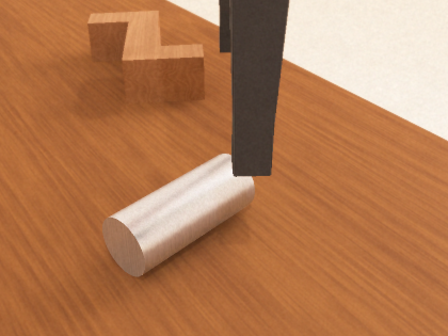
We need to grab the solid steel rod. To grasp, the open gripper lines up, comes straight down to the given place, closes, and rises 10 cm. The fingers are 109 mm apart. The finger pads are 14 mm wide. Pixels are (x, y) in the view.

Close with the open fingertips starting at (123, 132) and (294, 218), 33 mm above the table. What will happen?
The fingers miss it, and close on air.
